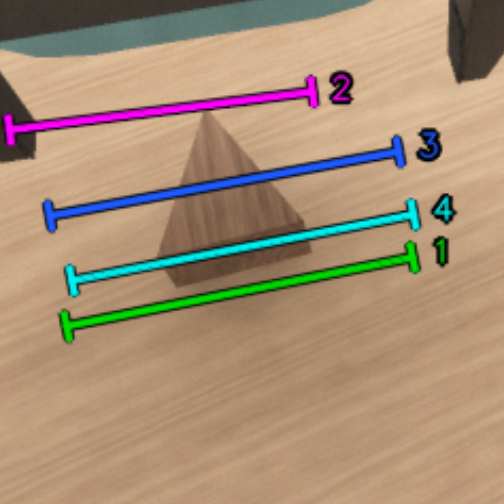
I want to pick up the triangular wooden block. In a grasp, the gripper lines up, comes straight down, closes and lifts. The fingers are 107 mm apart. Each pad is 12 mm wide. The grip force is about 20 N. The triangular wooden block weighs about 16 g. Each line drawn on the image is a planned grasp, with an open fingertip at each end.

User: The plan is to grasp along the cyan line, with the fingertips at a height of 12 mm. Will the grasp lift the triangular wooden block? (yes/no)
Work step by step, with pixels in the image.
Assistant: Open fingertips: (71, 280) and (413, 214)
Way in: clear.
The fingers overlap it by 11 mm from their tips.
Width at the pads: 43 mm
Once gripped, the pads press on it head-on.
Weight: about 16 g
Center of mass: (229, 209), 15 mm horizontally from the middle of where it's gripped
The pads can hold that.
Answer: yes
